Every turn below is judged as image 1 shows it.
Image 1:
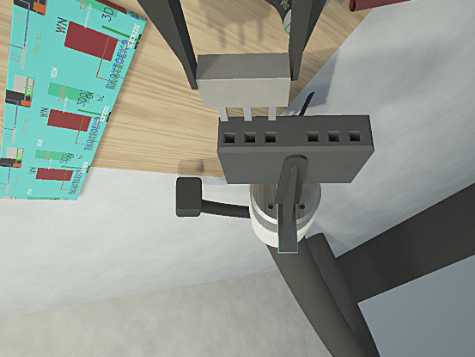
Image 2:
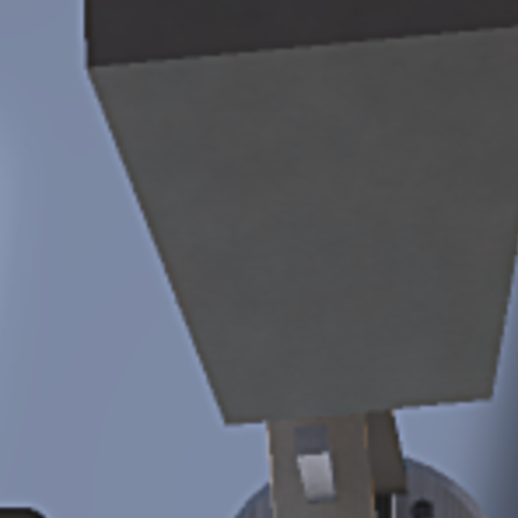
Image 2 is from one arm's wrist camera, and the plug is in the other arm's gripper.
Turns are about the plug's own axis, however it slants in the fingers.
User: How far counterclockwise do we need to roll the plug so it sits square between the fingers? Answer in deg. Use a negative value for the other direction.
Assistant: +5
